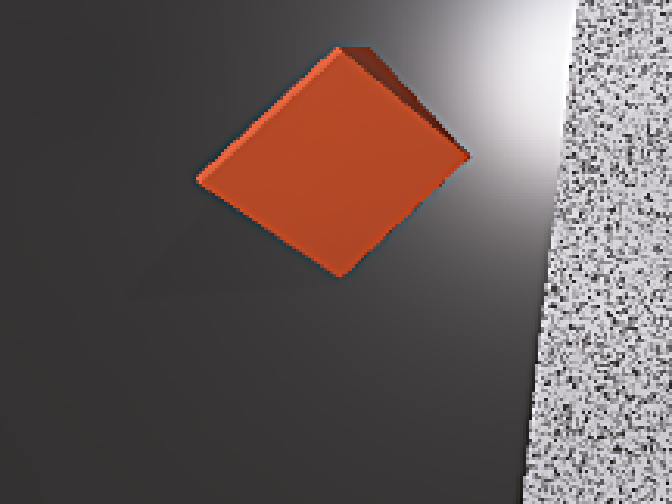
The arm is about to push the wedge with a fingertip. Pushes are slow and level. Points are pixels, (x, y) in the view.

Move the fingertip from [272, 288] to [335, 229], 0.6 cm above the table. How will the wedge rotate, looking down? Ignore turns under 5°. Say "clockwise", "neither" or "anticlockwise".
anticlockwise
